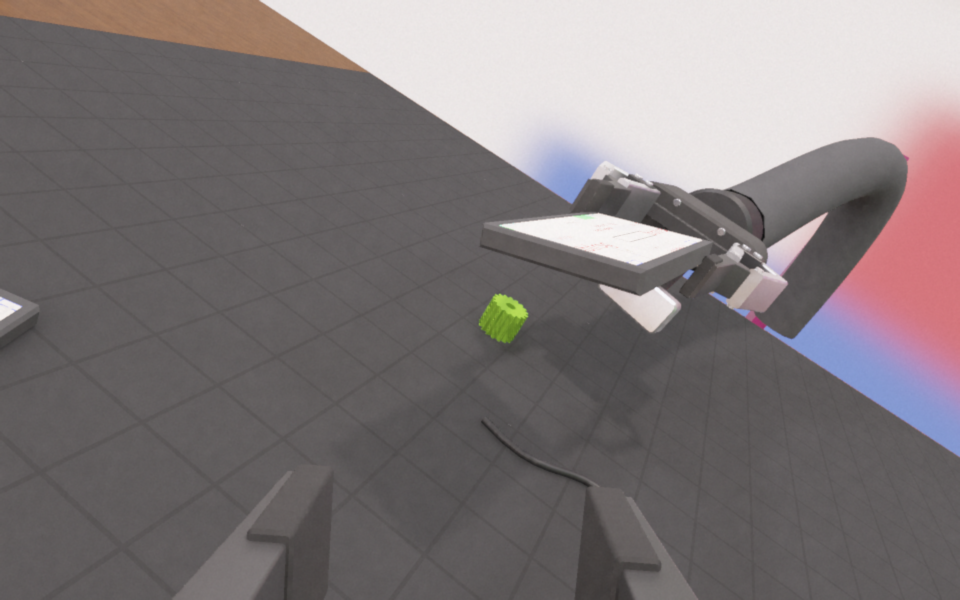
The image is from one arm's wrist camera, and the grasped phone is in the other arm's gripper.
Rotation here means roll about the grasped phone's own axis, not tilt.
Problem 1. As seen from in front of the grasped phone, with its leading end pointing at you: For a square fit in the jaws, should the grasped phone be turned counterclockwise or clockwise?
Clockwise
